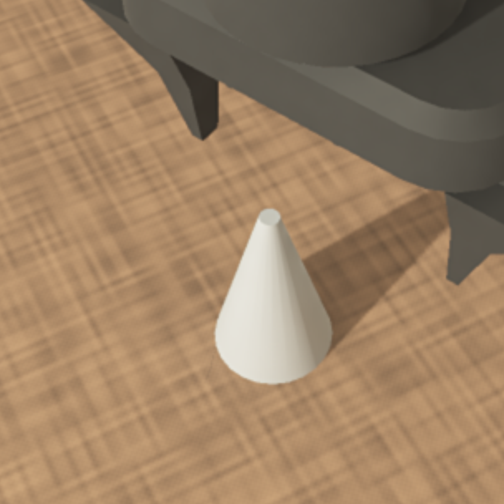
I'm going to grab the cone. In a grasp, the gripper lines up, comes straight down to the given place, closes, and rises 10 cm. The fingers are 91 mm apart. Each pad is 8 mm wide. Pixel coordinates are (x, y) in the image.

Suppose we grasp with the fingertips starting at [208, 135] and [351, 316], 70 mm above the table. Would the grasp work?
Yes.
